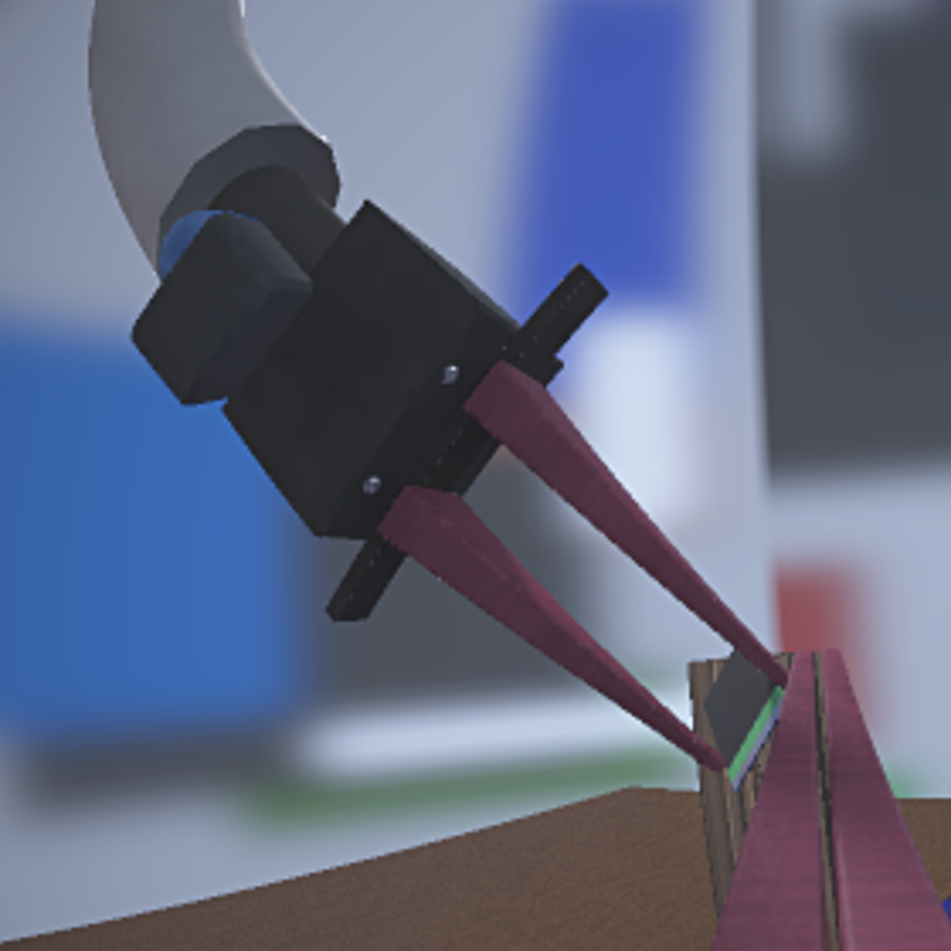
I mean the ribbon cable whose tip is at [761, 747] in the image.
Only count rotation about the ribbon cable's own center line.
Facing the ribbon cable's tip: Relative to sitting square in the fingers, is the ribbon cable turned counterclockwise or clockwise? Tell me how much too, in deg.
10° counterclockwise
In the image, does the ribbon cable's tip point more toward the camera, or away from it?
toward
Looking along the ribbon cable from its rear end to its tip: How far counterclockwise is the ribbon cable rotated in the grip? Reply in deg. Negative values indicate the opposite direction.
-10
